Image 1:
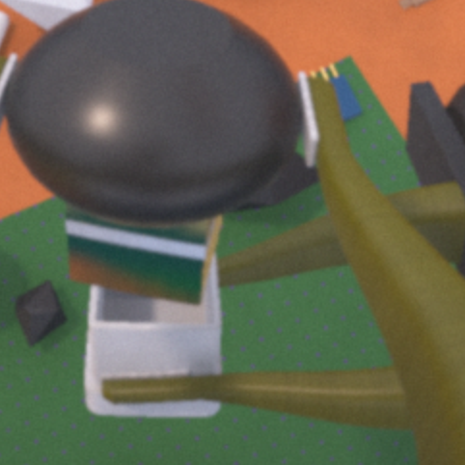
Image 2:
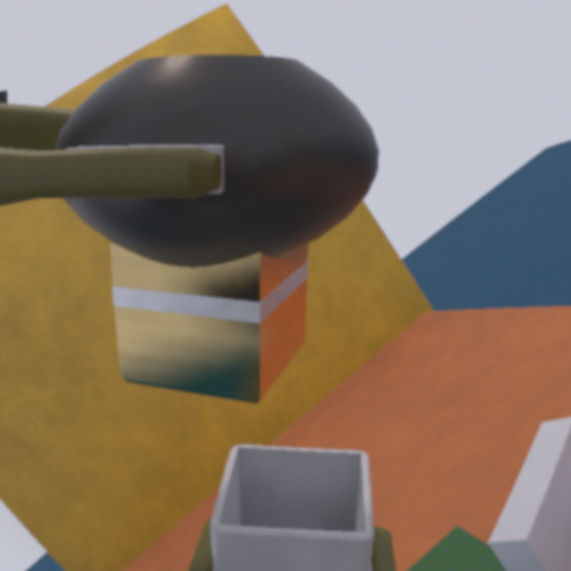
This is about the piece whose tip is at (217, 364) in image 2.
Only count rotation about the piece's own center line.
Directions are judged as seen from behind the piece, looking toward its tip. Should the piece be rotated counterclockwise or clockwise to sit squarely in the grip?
Counterclockwise
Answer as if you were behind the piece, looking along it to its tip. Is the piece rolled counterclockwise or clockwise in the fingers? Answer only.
Clockwise
